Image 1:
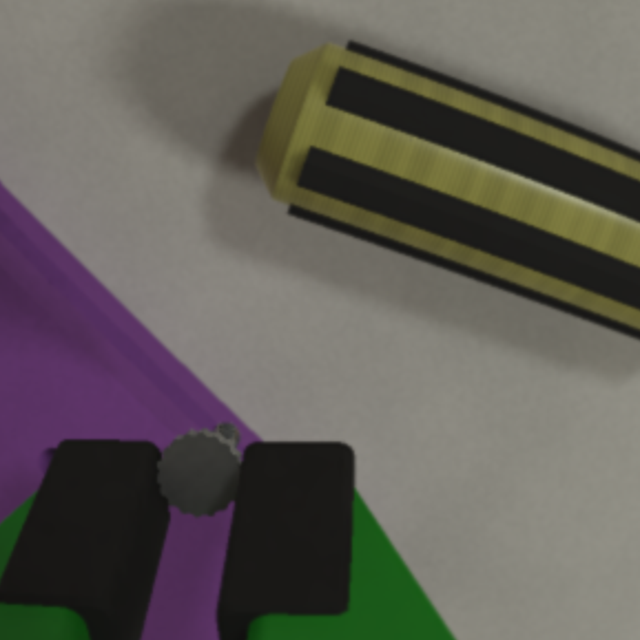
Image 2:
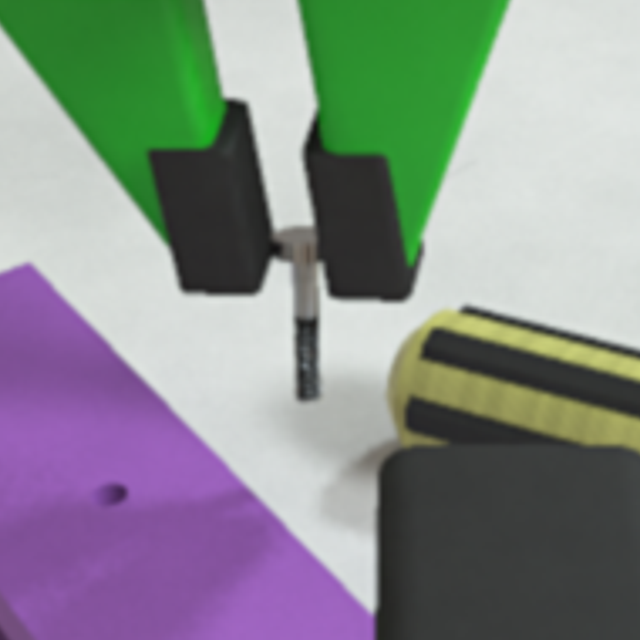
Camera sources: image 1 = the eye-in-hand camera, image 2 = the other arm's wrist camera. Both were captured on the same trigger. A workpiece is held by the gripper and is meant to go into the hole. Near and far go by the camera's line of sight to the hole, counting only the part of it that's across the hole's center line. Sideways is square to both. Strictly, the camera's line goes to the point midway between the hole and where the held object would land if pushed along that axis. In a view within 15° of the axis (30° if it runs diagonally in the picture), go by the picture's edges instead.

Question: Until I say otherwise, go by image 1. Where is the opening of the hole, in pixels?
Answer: (55, 464)
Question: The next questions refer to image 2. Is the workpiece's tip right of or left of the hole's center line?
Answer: Right
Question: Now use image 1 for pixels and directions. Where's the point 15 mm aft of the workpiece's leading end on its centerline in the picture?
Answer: (205, 466)
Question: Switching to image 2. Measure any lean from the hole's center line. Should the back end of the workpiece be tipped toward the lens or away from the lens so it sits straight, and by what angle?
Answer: Toward the lens, 13°
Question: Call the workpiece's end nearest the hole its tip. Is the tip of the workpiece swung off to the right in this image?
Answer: No.
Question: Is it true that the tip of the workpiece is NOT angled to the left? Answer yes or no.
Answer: no
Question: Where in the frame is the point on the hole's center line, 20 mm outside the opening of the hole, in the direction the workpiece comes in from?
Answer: (84, 342)
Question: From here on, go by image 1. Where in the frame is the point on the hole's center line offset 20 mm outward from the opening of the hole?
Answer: (1, 551)
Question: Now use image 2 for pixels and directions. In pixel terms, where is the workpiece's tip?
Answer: (308, 398)
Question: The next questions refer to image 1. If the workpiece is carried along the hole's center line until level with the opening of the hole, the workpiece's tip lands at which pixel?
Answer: (236, 402)
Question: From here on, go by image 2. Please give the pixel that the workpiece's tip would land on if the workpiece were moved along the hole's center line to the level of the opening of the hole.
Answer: (315, 465)
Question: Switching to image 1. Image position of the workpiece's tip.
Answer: (226, 436)
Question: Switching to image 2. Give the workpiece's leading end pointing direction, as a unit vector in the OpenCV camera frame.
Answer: [0.01, 0.96, 0.29]
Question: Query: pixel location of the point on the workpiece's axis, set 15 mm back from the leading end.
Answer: (305, 267)
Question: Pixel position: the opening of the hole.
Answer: (109, 494)
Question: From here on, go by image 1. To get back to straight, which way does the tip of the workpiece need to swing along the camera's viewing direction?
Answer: Toward the camera
